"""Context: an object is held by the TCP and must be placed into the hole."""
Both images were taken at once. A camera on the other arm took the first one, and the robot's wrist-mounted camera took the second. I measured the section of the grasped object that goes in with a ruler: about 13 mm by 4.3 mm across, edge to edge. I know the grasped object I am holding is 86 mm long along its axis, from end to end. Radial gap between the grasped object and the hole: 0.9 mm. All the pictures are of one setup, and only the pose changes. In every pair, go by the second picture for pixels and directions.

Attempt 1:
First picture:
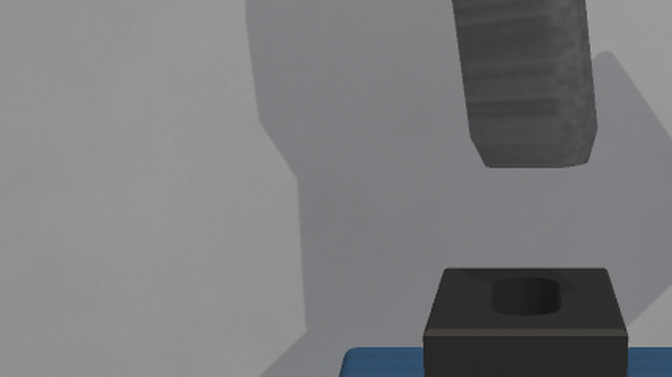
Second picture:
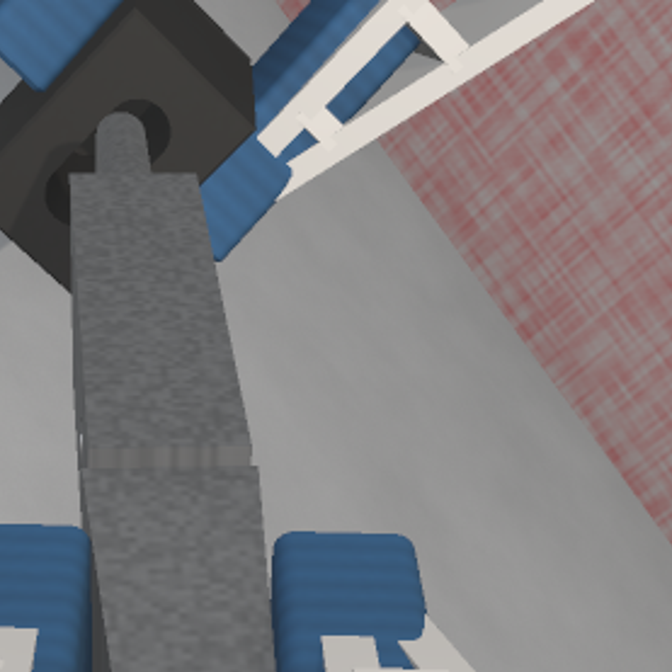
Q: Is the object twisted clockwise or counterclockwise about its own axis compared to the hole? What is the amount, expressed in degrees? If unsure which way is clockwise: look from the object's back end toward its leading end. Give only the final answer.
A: 43° counterclockwise
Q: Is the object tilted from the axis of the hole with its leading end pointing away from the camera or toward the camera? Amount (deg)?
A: 4° toward
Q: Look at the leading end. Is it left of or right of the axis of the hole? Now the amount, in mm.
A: 1.2 mm right
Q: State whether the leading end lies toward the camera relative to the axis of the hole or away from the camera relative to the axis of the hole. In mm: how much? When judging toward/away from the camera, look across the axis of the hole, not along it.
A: 3.1 mm toward
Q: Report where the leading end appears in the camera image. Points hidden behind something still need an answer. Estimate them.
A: [119, 173]
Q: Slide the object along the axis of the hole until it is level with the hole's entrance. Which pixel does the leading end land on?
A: [124, 133]

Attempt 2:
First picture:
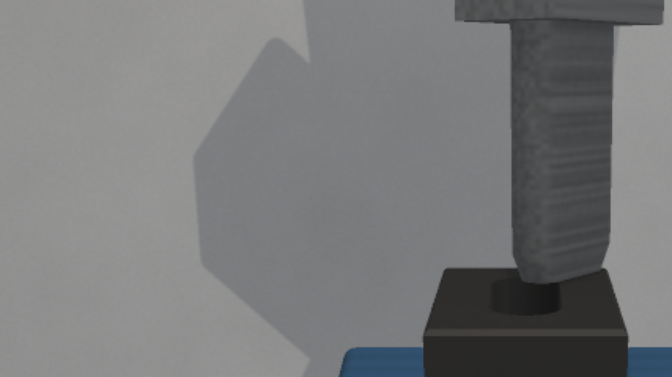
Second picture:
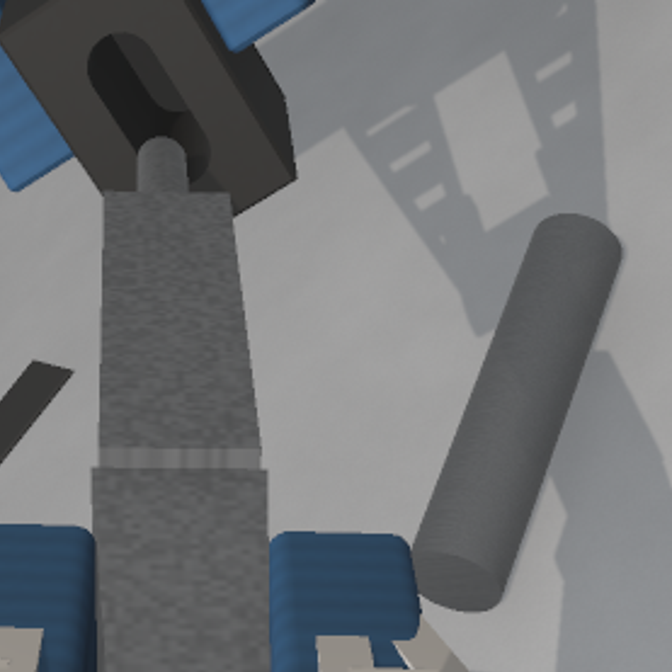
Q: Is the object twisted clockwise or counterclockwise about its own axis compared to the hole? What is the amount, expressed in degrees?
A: 34° clockwise
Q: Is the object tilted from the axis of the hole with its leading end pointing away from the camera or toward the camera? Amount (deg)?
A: 2° toward
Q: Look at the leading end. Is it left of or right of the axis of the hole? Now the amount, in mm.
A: 1.2 mm right
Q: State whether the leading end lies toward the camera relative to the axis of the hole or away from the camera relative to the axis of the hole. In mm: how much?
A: 7.6 mm away
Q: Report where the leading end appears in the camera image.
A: [160, 197]
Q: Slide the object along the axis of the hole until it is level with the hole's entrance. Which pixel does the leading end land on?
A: [160, 196]

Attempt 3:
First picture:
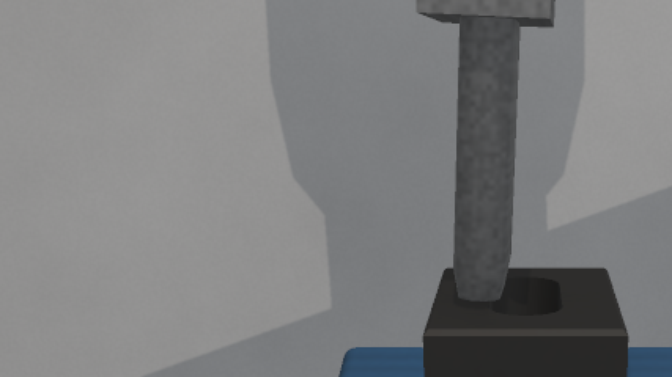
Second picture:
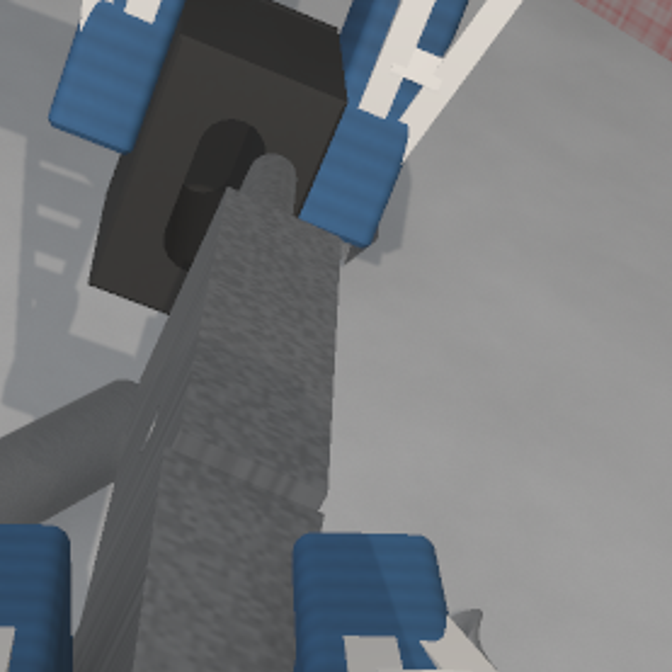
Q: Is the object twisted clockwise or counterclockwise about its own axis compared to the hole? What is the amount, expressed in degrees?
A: 2° clockwise
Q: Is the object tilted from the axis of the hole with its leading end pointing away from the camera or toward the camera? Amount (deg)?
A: 1° toward
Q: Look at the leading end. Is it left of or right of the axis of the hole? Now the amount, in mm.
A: 3.7 mm right
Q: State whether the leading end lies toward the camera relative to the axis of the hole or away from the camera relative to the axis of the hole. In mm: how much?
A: 0.8 mm away
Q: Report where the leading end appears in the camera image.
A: [253, 210]
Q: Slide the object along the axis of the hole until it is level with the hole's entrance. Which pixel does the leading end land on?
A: [253, 208]
